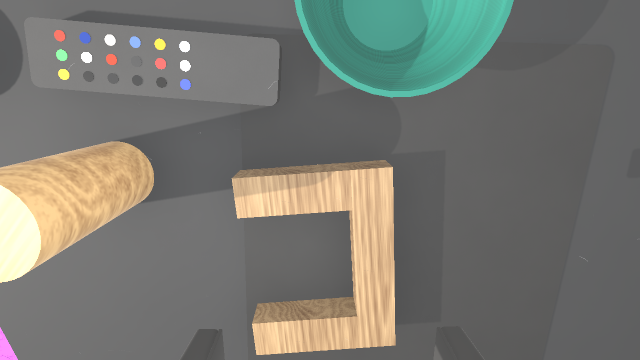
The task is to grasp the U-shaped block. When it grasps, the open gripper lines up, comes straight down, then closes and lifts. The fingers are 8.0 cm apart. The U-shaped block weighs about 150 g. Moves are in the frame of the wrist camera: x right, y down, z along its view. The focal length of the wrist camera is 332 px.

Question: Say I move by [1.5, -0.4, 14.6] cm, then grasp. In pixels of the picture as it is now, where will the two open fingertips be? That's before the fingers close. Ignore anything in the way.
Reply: [293, 253] and [391, 253]

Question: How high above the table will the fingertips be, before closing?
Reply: 0.4 cm

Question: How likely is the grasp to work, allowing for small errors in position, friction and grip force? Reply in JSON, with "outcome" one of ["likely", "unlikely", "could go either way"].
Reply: {"outcome": "likely"}
